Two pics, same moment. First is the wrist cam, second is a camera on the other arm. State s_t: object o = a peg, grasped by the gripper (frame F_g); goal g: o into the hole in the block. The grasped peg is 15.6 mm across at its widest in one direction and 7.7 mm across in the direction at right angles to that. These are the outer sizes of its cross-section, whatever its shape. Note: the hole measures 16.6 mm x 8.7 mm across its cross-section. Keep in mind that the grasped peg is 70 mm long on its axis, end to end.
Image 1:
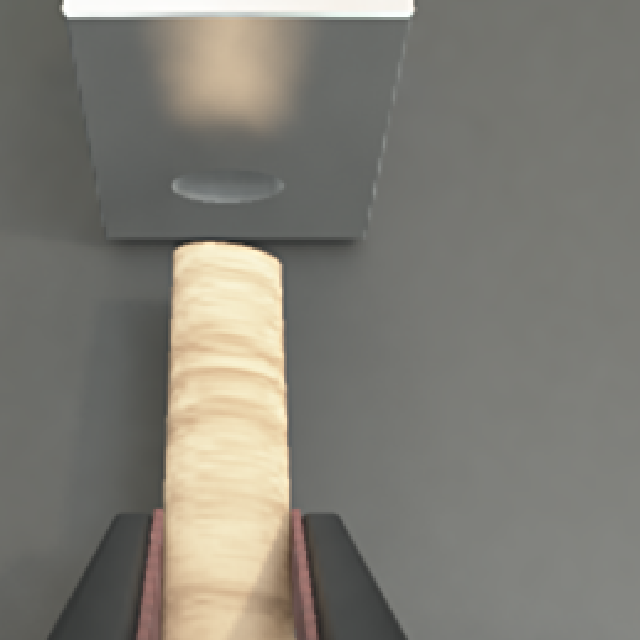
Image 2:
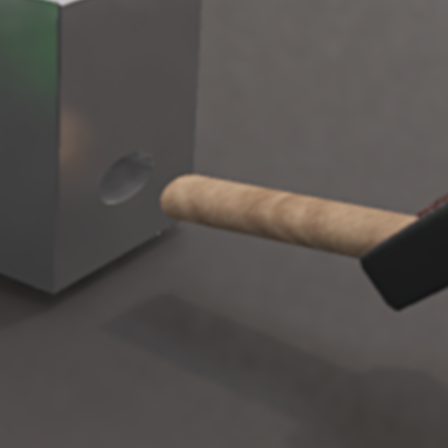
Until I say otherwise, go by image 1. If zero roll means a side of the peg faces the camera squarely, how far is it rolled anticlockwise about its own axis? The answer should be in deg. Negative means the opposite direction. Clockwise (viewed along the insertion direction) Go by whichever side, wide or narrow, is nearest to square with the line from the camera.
-14

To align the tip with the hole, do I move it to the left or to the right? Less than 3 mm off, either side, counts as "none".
none

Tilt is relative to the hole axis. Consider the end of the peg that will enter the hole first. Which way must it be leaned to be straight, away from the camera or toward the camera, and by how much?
Toward the camera, 6°

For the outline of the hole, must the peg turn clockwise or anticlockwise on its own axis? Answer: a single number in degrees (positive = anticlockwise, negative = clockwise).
14

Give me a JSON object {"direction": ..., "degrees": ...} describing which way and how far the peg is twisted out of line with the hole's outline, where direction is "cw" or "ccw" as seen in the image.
{"direction": "cw", "degrees": 14}

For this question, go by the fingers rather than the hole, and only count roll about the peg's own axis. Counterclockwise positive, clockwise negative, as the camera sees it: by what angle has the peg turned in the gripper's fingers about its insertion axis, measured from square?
-14°

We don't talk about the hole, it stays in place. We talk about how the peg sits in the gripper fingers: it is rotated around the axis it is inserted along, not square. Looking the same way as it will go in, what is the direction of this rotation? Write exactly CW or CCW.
CW
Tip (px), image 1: (227, 258)
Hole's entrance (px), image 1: (227, 186)
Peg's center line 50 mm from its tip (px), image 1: (227, 613)
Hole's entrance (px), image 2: (126, 176)
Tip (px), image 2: (184, 197)
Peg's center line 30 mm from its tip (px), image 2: (345, 229)
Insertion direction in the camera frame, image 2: [-0.74, -0.22, 0.63]
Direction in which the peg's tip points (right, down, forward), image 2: [-0.74, -0.12, 0.66]
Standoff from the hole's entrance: 12.3 mm
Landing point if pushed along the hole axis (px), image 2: (126, 178)
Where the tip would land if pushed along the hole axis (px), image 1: (227, 187)

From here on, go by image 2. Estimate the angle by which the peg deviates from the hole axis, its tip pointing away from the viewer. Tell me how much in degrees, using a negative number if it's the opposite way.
3

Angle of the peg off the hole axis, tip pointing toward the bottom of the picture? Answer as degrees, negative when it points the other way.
5

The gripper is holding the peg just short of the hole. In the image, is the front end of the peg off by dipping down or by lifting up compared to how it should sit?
down

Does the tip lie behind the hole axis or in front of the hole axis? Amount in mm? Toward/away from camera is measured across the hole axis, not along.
Behind, 0.1 mm
